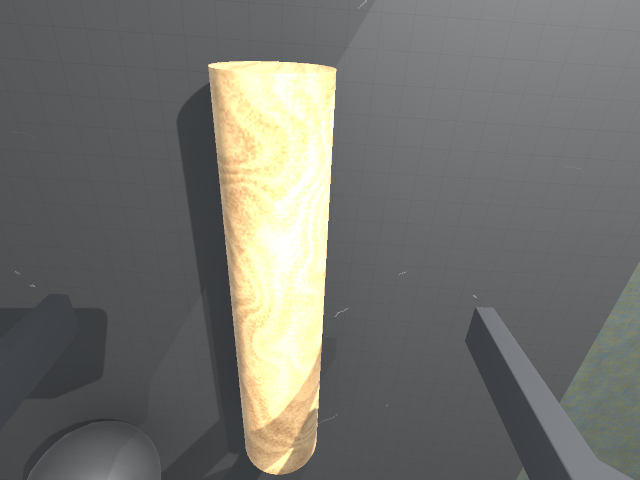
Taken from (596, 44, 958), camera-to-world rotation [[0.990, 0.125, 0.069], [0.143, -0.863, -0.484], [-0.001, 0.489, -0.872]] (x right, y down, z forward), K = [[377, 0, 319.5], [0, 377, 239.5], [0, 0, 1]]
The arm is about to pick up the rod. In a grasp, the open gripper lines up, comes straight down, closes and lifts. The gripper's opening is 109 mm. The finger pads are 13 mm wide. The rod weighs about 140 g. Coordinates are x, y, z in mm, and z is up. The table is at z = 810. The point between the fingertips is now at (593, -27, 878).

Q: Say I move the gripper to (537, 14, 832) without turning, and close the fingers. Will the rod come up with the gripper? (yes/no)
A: no

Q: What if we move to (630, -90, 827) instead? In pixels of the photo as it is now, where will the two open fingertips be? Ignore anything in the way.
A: (237, 351) and (464, 358)

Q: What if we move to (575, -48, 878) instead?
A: (22, 358) and (388, 368)

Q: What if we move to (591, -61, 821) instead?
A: (155, 286) and (396, 294)

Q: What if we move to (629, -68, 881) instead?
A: (206, 426) and (537, 434)

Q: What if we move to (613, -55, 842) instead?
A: (190, 311) and (462, 319)

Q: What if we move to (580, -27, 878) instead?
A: (25, 307) and (424, 319)

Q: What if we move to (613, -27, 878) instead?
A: (149, 318) and (539, 330)
